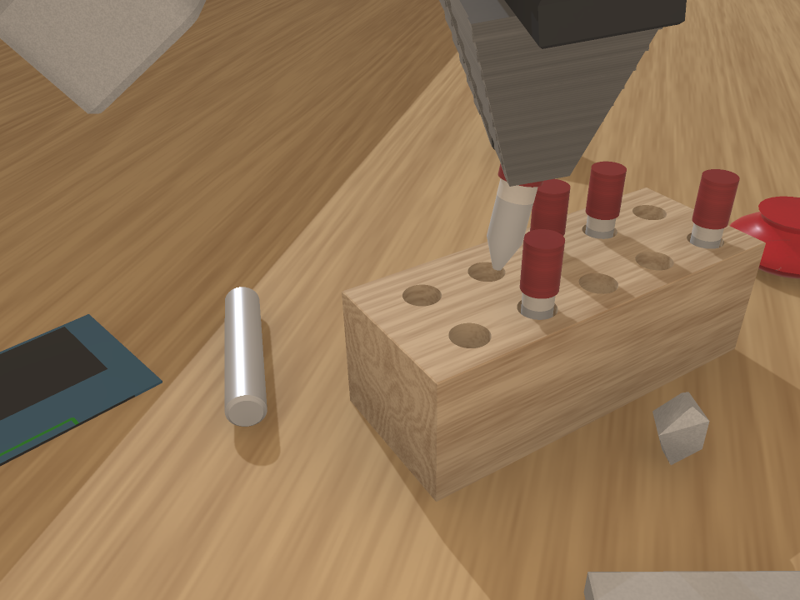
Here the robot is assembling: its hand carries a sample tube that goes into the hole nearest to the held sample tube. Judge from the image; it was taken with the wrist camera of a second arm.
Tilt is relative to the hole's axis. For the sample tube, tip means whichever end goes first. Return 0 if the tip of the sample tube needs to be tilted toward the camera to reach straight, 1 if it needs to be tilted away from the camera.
1
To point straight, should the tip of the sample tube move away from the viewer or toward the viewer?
away
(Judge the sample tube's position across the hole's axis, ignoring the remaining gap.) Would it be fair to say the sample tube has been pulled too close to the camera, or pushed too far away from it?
pushed
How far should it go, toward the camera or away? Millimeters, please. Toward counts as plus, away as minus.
+1.2 mm
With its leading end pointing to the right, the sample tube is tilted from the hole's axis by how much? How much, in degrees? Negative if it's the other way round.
-10
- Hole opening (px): (469, 335)
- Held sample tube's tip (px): (496, 268)
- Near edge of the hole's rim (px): (469, 348)
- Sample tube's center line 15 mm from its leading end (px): (511, 210)
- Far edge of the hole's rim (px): (470, 323)
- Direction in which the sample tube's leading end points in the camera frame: [-0.17, 0.87, 0.47]
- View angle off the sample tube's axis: 66 degrees
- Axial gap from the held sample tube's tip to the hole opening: 19.6 mm
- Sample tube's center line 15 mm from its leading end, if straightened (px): (500, 212)
